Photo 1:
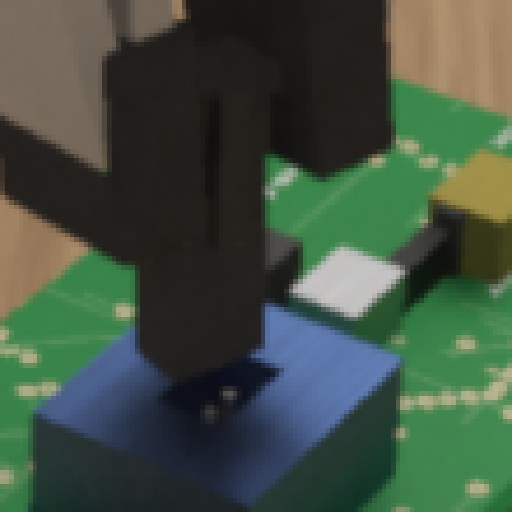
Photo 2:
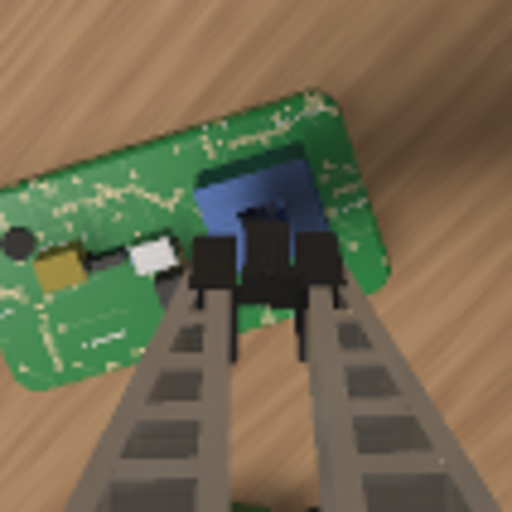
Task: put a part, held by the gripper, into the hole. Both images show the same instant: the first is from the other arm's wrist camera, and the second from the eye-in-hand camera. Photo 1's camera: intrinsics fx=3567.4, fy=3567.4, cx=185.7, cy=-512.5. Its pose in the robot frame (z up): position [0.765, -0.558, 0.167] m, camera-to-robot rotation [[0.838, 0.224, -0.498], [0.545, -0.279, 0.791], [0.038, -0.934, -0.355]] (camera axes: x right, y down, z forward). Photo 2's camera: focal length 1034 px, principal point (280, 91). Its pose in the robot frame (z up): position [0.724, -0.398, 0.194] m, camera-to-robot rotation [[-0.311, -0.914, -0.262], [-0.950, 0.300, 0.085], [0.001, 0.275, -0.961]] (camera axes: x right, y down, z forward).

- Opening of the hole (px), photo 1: (220, 384)
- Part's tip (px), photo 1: (200, 353)
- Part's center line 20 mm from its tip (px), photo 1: (202, 109)
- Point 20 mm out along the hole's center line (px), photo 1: (232, 143)
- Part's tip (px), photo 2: (265, 231)
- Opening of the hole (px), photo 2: (263, 218)
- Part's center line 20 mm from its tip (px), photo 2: (266, 283)
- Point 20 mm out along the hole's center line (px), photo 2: (261, 265)
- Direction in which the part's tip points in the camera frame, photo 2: [-0.02, -0.30, 0.95]
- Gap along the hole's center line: 2 mm
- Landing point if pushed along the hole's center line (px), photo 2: (265, 227)
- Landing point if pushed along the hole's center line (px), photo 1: (199, 375)
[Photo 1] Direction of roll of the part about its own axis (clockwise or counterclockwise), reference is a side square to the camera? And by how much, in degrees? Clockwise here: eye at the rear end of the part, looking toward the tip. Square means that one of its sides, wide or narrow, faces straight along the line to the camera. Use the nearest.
Counterclockwise, 35 degrees
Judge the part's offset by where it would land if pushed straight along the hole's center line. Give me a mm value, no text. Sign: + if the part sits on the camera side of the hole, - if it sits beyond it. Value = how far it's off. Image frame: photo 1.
-1
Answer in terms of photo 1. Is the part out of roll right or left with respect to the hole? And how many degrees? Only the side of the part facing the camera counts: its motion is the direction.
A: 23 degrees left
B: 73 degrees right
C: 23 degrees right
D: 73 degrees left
A
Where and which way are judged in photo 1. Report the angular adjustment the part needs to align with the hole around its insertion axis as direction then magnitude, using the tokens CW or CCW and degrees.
CCW 23
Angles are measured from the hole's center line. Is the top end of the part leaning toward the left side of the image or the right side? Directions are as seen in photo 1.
Left side
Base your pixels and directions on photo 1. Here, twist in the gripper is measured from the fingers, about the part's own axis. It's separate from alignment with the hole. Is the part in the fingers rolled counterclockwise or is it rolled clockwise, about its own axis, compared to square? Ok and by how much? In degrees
Clockwise, 5 degrees
